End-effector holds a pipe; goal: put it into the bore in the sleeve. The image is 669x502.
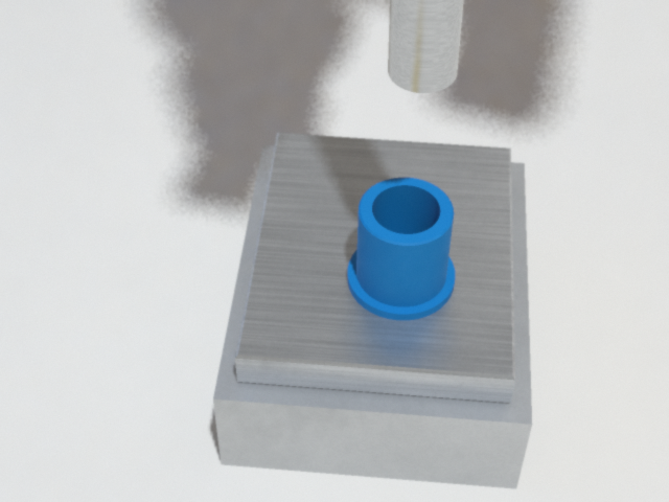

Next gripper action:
Shift the pipe 1.1 mm left. Then guide it straight in.
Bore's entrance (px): (406, 209)
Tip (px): (422, 70)
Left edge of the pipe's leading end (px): (387, 68)
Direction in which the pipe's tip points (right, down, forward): [0.01, 0.67, 0.75]
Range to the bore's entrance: 24.3 cm
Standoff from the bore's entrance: 37.4 mm
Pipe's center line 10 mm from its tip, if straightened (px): (426, 27)
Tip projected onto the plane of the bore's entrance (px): (411, 210)
